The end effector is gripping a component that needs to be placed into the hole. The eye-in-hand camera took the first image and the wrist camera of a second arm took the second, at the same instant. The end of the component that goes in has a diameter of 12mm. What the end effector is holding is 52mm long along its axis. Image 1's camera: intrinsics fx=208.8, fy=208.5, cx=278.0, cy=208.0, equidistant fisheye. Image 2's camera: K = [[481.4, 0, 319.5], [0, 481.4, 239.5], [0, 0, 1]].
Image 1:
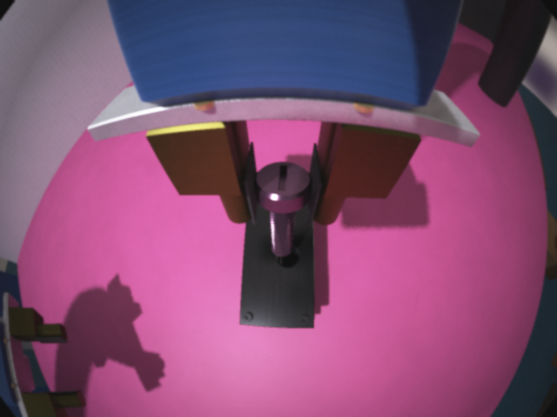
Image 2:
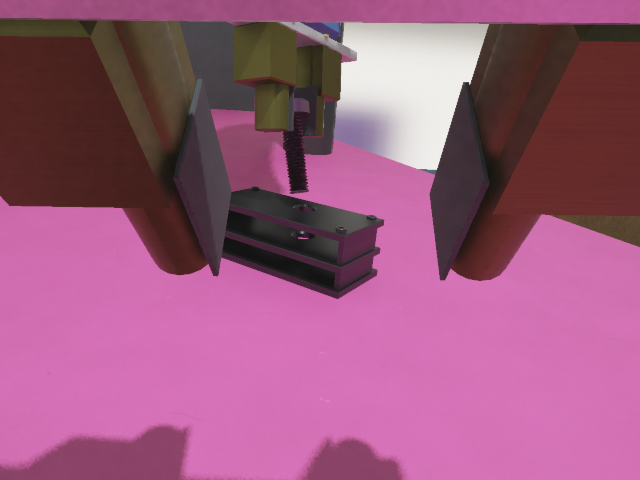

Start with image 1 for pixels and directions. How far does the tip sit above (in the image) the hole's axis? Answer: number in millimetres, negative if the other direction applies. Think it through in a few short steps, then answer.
Tip at [281, 248], hole at [288, 256]
Gap along the axis ≈ 8.9 mm
Pushed straight in, it lands at [283, 251]
Its miss has a component of 5.1 px toward the top of the picture
Scale that way ≈ 1.6 px/mm
Offset = 5.1 / 1.6 = 3.2 mm
So: +3.2

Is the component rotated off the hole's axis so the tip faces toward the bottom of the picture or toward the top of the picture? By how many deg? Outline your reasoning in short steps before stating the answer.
Tip at [281, 248]
50 mm back along its center line: [283, 181]
If it were straight, that would be at [262, 217]
The difference has a component of 39.0 px toward the top of the picture
At about 2.45 px/mm, that's 39.0 / 2.45 = 15.9 mm
Its top leans asin(15.9 / 50) = 19° that way, so its tip points toward the bottom of the picture
So: down, 19°

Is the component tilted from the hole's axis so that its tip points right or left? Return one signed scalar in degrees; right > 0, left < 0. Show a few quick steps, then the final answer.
Tip at [281, 248]
50 mm back along its center line: [283, 181]
If it were straight, that would be at [262, 217]
The difference has a component of 18.5 px right
At about 2.69 px/mm, that's 18.5 / 2.69 = 6.9 mm
Its top leans asin(6.9 / 50) = 8° that way, so its tip points left
So: -8

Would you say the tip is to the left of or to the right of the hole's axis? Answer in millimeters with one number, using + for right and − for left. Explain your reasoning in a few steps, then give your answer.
Tip at [281, 248], hole at [288, 256]
Gap along the axis ≈ 8.9 mm
Pushed straight in, it lands at [283, 251]
Its miss has a component of 4.3 px left
Scale that way ≈ 1.63 px/mm
Offset = 4.3 / 1.63 = 2.6 mm
So: -2.6
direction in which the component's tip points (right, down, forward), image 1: [0.00, 0.67, 0.75]
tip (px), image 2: [299, 192]
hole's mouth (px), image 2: [305, 207]
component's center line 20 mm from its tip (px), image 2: [295, 158]
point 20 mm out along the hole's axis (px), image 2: [308, 174]
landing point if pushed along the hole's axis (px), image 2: [298, 207]

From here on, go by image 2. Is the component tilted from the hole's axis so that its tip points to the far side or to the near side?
near side

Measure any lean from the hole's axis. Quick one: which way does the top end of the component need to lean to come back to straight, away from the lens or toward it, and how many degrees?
Toward the lens, 17°
